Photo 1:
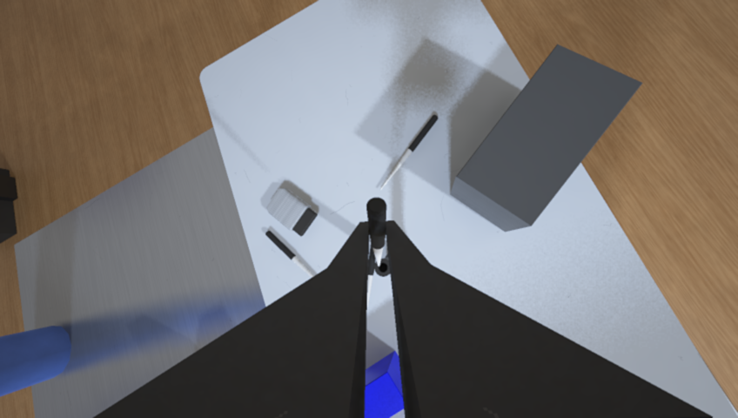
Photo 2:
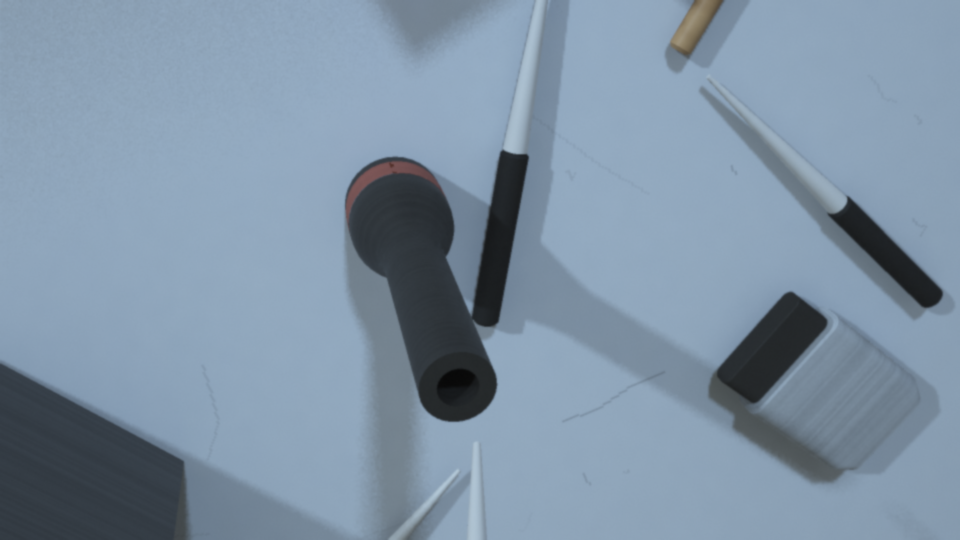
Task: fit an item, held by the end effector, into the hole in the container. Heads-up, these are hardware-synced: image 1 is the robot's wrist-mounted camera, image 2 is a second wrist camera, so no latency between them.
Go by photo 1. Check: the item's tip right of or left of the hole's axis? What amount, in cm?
Left, 0.06 cm
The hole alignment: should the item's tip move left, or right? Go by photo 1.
Right
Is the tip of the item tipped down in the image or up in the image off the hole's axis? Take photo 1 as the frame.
Down
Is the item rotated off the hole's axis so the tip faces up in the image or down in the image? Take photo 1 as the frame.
Down
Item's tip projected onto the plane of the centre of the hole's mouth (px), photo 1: [382, 264]
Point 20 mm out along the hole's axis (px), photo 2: [484, 462]
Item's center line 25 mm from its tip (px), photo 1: [378, 255]
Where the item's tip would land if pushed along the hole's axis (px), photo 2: [461, 400]
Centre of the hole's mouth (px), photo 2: [458, 387]
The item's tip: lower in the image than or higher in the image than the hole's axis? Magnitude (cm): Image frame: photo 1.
Higher, 0.23 cm
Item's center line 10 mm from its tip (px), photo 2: [476, 501]
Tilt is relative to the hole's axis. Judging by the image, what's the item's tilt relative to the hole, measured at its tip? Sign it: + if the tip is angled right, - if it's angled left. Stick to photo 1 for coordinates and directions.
-10°
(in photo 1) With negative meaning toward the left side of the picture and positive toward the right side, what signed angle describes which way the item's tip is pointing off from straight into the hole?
-10°
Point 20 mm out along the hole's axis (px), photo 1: [377, 269]
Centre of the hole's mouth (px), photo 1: [383, 267]
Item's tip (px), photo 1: [378, 265]
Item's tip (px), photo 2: [476, 444]
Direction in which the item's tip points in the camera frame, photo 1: [0.04, 0.40, 0.92]
